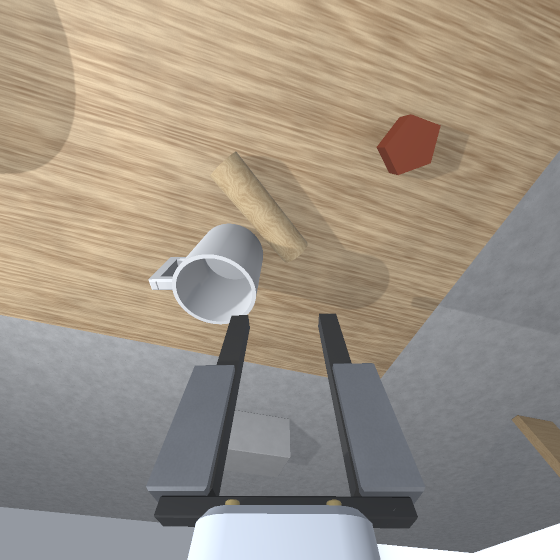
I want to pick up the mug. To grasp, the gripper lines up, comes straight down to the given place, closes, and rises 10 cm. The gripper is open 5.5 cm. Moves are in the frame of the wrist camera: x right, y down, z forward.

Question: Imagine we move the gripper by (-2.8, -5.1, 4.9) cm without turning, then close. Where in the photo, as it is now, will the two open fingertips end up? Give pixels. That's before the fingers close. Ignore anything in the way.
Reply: (228, 261) and (282, 260)

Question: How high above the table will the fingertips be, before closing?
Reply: 3.9 cm

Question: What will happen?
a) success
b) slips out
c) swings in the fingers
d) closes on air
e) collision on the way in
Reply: a

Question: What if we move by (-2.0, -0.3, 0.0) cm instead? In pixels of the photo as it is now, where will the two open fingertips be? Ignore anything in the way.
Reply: (224, 316) and (293, 315)

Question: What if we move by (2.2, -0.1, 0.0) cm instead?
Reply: (276, 319) and (345, 317)

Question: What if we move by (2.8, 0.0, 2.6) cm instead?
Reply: (283, 315) and (343, 313)

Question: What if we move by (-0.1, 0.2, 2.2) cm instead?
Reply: (252, 318) and (313, 317)
